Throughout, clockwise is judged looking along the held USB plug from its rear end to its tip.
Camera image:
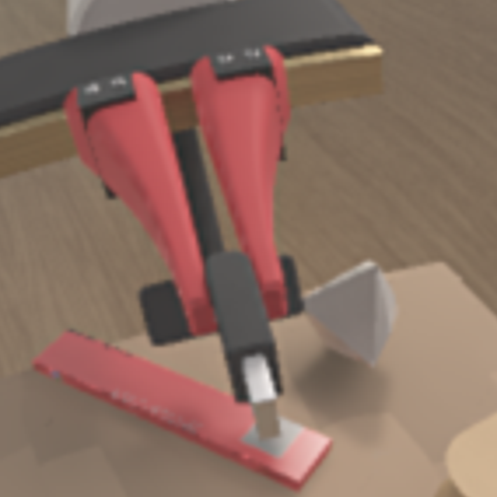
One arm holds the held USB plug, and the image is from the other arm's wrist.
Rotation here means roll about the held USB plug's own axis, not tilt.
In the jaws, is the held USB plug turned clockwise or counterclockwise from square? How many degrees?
0°
